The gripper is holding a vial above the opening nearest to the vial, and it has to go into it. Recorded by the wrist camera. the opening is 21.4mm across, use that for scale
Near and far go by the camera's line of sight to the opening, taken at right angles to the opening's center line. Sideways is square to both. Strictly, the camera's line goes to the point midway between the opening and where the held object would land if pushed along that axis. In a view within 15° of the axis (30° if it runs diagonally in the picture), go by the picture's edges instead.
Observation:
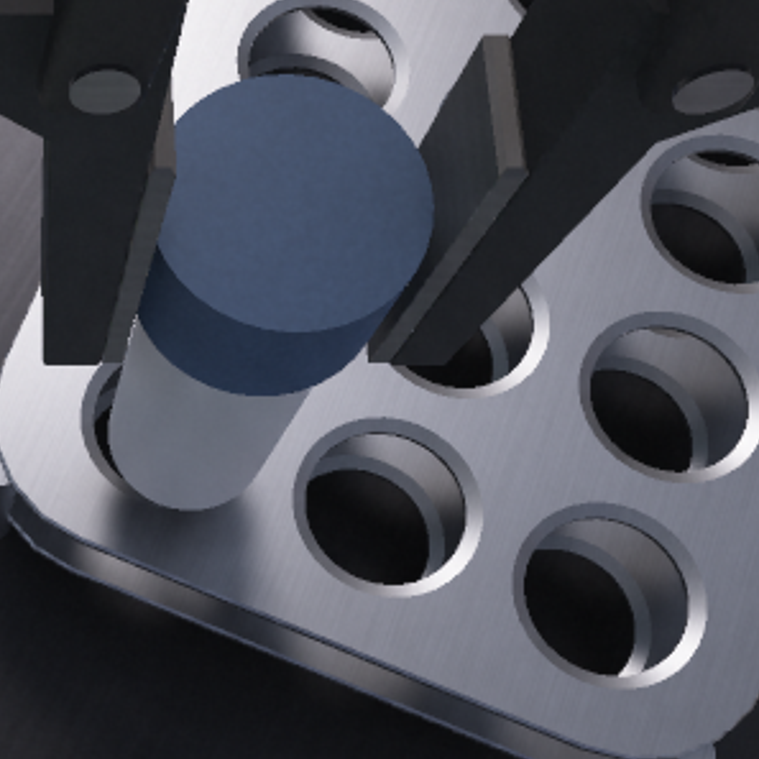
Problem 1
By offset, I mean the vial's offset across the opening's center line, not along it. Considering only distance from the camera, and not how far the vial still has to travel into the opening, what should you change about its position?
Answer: Move it farther from the camera
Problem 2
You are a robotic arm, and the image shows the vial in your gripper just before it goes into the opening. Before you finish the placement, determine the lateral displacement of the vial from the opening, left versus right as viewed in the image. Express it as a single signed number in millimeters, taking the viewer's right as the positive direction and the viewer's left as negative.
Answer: +2.4 mm
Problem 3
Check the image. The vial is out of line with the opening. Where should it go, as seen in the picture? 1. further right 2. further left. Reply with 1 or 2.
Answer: 2
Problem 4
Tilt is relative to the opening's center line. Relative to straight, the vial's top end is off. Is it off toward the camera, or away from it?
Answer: toward
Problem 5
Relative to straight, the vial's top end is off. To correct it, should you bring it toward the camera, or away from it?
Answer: away
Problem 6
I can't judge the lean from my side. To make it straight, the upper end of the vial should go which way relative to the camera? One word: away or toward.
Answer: away
